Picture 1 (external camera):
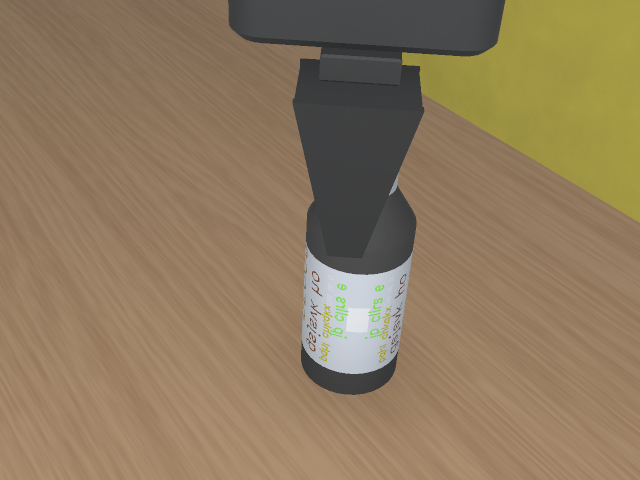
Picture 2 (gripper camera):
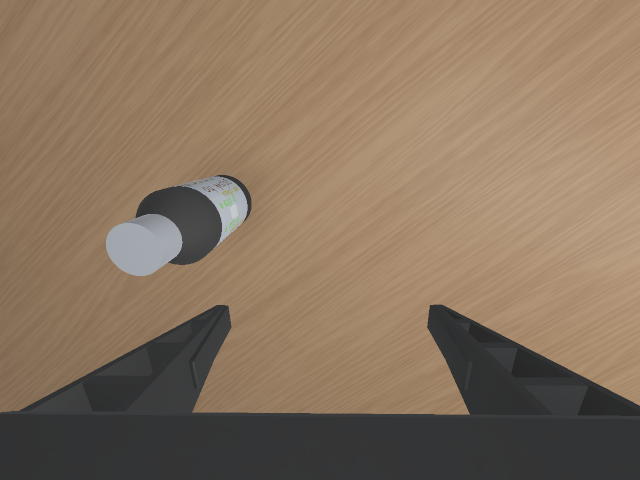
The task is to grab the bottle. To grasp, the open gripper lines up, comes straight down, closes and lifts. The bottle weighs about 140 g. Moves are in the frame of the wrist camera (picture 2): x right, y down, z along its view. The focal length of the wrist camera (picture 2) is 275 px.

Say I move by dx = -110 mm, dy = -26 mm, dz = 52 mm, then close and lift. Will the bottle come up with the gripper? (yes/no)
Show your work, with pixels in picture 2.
Open fingertips: (56, 241) and (181, 240)
Their height above the table: 117 mm
Way in: clear.
The fingers overlap it by 11 mm from their tips.
Width at the pads: 29 mm
Once gripped, the pads press on it head-on.
Weight: about 140 g
Center of mass: (199, 215), 2 mm horizontally from the middle of where it's gripped
The pads can hold that.
Answer: yes

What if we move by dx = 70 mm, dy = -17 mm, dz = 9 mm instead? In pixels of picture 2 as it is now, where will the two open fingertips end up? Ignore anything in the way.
(422, 265) and (606, 264)

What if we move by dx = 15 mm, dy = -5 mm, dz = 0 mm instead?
(273, 301) and (472, 301)

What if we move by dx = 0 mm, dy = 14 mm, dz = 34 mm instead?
(253, 326) and (399, 326)

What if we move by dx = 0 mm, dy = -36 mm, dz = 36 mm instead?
(254, 219) and (398, 217)
